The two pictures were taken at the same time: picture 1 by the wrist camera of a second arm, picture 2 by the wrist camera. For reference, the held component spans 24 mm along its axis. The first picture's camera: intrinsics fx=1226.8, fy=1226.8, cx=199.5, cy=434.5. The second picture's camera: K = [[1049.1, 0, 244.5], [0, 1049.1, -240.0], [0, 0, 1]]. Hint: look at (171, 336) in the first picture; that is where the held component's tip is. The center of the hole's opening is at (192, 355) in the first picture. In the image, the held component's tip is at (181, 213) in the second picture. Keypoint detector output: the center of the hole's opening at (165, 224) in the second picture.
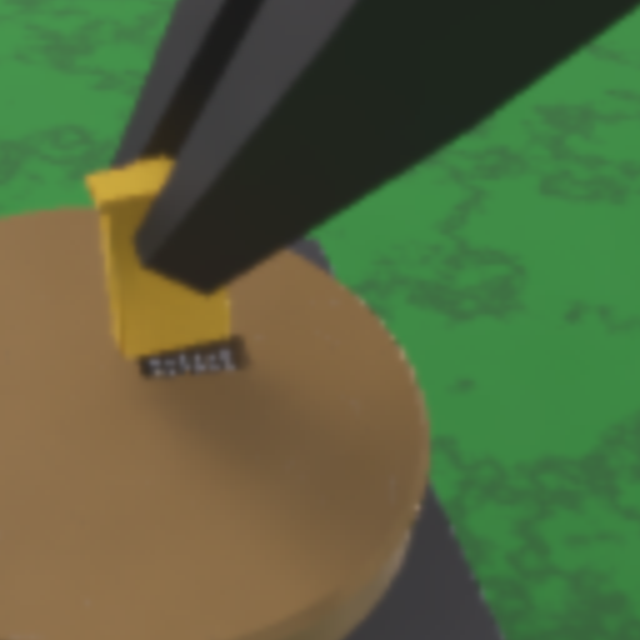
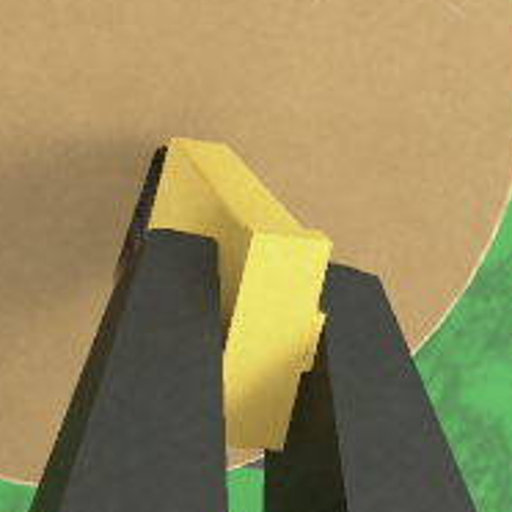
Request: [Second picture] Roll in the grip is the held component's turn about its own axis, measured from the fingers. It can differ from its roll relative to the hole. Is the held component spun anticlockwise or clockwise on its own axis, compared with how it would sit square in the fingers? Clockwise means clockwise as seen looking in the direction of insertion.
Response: Anticlockwise
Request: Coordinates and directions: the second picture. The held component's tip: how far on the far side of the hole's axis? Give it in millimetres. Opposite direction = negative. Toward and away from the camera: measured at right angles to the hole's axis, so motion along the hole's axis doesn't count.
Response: -2.6
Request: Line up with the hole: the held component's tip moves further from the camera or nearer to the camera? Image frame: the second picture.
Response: Further
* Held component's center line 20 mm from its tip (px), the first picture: (161, 206)
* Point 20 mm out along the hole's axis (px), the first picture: (203, 240)
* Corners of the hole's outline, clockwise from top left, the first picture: (132, 344), (241, 333), (253, 367), (142, 379)
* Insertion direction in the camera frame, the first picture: [-0.07, 0.69, 0.72]
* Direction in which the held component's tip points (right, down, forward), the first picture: [0.05, 0.76, 0.64]
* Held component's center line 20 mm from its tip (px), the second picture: (249, 315)
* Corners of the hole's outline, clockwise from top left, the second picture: (157, 144), (222, 161), (173, 302), (108, 287)
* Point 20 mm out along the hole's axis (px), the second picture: (190, 339)
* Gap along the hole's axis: 4.0 mm
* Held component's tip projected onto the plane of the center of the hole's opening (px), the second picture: (176, 195)
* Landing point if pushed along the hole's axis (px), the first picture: (170, 357)
